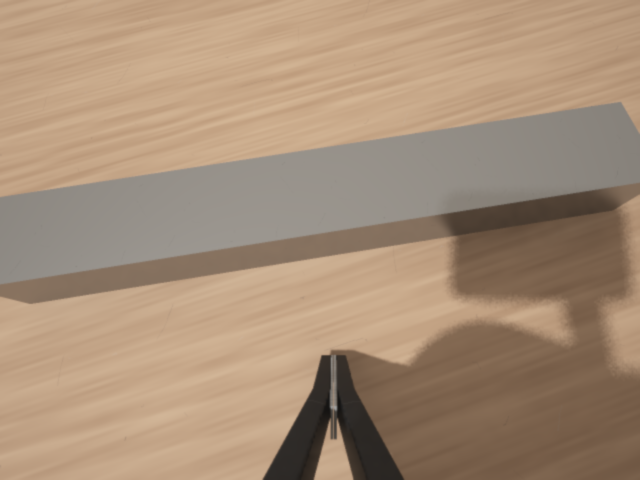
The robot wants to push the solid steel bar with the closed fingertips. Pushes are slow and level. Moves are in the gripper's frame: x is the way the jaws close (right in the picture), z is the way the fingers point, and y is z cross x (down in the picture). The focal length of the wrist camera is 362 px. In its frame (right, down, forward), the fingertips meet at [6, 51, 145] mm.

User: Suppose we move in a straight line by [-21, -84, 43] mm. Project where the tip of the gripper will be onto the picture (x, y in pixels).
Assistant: [290, 166]

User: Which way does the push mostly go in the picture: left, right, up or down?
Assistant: up

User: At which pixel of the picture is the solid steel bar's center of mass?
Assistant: [319, 205]

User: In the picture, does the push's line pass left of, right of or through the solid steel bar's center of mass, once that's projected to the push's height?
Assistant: Left of it

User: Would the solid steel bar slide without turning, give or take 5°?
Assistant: No.

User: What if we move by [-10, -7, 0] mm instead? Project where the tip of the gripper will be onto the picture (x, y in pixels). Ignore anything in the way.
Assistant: [308, 350]
